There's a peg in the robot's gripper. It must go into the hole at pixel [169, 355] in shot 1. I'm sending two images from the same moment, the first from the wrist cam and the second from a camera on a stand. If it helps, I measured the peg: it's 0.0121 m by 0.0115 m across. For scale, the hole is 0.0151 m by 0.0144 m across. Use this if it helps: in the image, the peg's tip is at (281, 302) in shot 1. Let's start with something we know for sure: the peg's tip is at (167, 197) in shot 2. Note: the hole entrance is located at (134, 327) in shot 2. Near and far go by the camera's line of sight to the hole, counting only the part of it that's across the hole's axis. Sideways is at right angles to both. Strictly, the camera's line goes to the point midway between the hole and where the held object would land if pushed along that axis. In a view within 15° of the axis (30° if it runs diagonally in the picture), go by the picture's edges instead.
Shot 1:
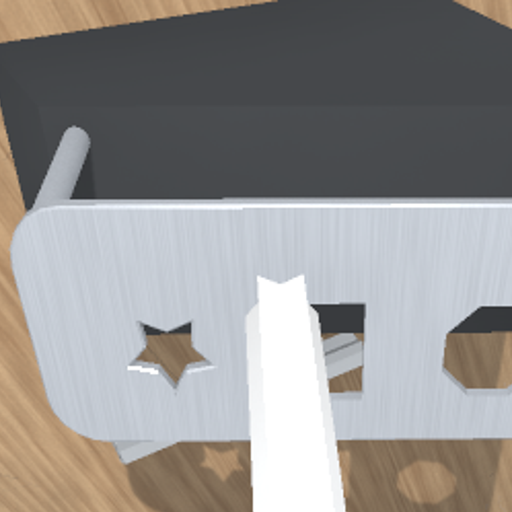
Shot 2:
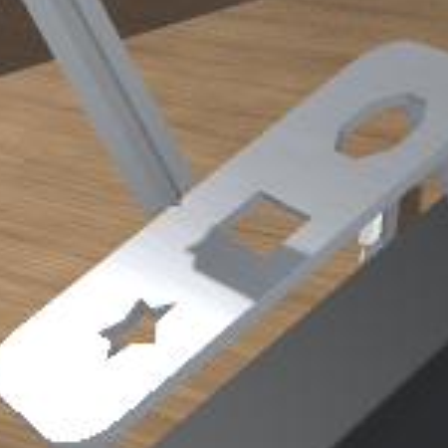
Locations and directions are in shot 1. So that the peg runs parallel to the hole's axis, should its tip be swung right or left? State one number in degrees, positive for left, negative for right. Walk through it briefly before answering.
Tip at (281, 302)
30 mm back along its center line: (291, 410)
If it were straight, that would be at (278, 411)
The difference has a component of 12.3 px right
At about 6.98 px/mm, that's 12.3 / 6.98 = 1.8 mm
Its rear end leans asin(1.8 / 30) = 3° that way, so its tip points left
So: -3
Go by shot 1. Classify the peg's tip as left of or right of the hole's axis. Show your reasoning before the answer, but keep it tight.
Tip at (281, 302), hole at (169, 355)
Gap along the axis ≈ 8.4 mm
Pushed straight in, it lands at (281, 277)
Its miss has a component of 103.7 px right
Scale that way ≈ 5.71 px/mm
Offset = 103.7 / 5.71 = 18.2 mm
So: Right
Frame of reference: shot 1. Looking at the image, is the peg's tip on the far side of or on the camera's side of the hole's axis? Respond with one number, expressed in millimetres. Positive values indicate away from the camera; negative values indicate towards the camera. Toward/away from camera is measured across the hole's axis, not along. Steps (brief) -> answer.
Shot 1: tip at (281, 302), hole at (169, 355)
Shot 2: tip at (167, 197), hole at (134, 327)
Let g be the gap along the axis, d the offset away from shot 1's camera, and s the offset to the right in shot 1
s ≈ 18.2 mm
In shot 1 it looks -12.1 mm out along the axis: 0.55 g + 0.83 d - 0.08 s = -12.1
In shot 2 it looks 16.6 mm out along the axis: 0.86 g - 0.51 d = 16.6
Solving: g = 8.4 mm, d = -18.4 mm
So: -18.4
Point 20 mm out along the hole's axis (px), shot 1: (158, 421)
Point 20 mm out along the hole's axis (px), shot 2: (78, 245)
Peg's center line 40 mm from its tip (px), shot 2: (70, 21)
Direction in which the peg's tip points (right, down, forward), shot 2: [0.35, 0.82, 0.45]
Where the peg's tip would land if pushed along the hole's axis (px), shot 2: (188, 230)
